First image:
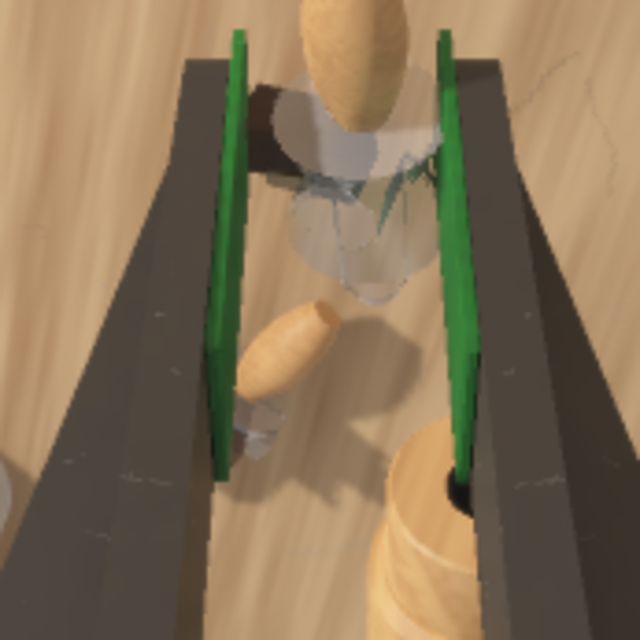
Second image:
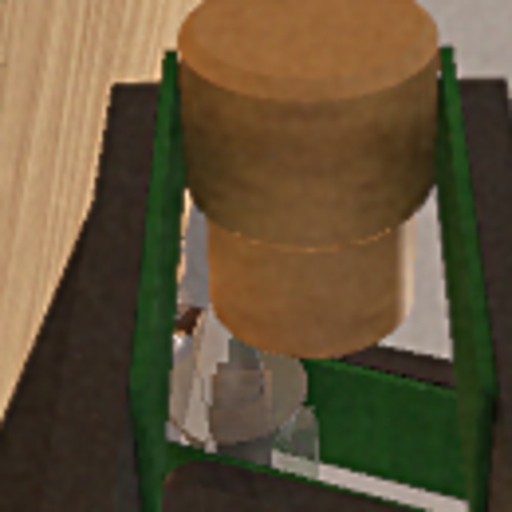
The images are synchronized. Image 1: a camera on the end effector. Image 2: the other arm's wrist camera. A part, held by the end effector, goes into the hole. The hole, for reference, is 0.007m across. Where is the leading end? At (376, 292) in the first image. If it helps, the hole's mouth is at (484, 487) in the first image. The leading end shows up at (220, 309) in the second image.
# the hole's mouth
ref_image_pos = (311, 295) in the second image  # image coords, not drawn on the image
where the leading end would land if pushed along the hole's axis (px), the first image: (375, 376)
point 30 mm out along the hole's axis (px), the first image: (505, 249)

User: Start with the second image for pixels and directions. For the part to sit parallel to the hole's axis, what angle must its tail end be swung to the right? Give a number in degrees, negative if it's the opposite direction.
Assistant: -5
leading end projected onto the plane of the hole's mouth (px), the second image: (216, 208)

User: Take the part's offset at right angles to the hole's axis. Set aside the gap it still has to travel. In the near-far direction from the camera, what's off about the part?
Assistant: It's too far from the camera.

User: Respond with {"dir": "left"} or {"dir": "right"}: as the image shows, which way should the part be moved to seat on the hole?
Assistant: {"dir": "right"}
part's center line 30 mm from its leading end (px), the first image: (356, 48)
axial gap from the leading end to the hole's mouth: 11.6 mm
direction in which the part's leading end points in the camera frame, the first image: [0.08, 0.75, 0.66]
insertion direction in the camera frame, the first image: [0.01, 0.79, 0.61]
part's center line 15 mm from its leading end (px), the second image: (239, 425)

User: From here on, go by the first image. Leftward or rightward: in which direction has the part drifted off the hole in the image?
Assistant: Leftward

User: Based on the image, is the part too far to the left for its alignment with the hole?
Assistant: Yes
